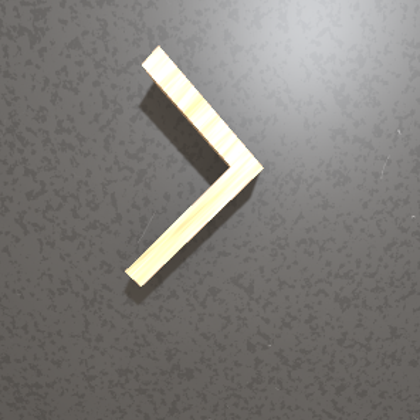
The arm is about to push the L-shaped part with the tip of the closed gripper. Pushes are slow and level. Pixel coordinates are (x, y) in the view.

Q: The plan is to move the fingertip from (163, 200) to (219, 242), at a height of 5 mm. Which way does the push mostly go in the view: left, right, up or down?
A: right

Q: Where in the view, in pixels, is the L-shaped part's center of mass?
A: (196, 179)

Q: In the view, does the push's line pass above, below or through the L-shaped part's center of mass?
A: Below it

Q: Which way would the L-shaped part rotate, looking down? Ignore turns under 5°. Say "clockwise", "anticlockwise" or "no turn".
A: anticlockwise
